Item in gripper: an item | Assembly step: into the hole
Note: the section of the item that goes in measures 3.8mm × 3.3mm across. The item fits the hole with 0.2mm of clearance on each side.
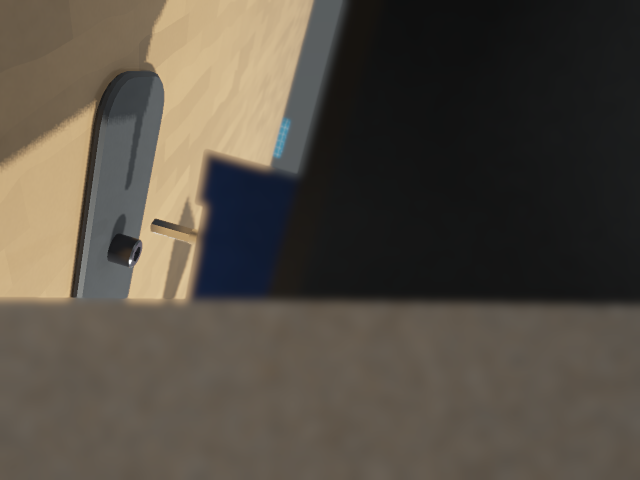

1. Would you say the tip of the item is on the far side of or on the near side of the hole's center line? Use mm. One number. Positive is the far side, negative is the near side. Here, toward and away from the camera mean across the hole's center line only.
-3

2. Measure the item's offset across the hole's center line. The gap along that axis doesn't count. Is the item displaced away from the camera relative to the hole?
No

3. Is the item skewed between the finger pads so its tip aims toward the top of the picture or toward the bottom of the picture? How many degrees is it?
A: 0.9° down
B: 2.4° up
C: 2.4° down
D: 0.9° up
C

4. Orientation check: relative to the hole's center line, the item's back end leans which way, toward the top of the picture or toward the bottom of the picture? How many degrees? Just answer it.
Up, 0.6°

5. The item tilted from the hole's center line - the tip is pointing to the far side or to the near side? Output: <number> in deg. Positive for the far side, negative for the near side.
10.8

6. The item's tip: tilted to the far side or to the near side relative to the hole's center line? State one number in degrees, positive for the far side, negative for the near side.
10.8

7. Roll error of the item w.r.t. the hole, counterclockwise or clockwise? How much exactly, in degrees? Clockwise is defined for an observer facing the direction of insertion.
Can't tell exactly from this view: somewhere between 9.0° clockwise and 21.0° counterclockwise. A closer look or another angle would help.

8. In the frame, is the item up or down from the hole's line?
It's up from the line in the frame.

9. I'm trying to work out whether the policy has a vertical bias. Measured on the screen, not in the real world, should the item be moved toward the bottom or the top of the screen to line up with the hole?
Bottom

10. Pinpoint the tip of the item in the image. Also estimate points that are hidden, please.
(153, 225)

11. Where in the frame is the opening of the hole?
(137, 254)

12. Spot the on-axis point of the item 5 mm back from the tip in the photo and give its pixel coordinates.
(172, 230)

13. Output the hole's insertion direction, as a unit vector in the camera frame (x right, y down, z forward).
[-0.95, -0.30, -0.10]

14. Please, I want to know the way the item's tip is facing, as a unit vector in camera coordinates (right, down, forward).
[-0.96, -0.27, 0.08]

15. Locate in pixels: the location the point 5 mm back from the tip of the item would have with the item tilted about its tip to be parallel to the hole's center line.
(173, 231)

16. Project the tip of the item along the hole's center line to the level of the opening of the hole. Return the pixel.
(144, 222)
